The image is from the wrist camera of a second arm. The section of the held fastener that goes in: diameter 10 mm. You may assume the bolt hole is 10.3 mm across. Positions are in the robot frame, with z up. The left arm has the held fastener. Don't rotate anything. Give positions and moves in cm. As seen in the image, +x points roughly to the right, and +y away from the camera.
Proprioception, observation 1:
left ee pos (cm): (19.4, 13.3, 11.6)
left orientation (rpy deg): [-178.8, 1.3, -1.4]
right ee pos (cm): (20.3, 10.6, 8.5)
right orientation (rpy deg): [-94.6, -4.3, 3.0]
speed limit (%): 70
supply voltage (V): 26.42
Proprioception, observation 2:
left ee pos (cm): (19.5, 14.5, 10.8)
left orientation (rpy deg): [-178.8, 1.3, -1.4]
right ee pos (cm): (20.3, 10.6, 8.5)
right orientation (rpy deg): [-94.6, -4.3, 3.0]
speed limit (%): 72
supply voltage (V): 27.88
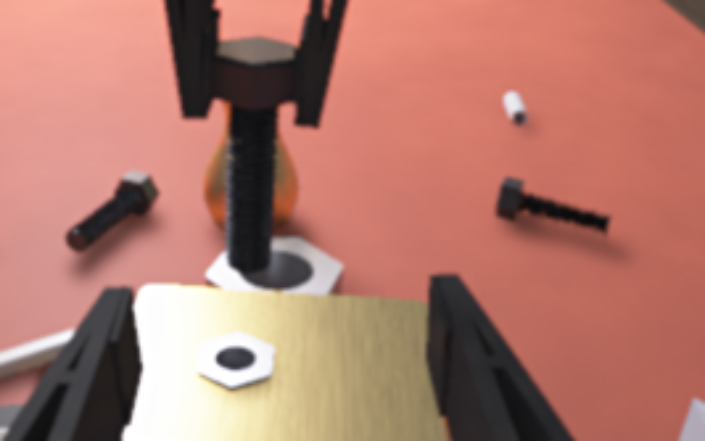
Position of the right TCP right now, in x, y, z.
(20.3, 10.6, 8.5)
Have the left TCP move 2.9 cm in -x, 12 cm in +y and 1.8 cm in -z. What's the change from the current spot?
(-2.9, 12.0, -1.8)
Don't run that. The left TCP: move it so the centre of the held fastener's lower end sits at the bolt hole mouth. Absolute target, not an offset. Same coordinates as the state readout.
(19.2, 14.6, 8.2)
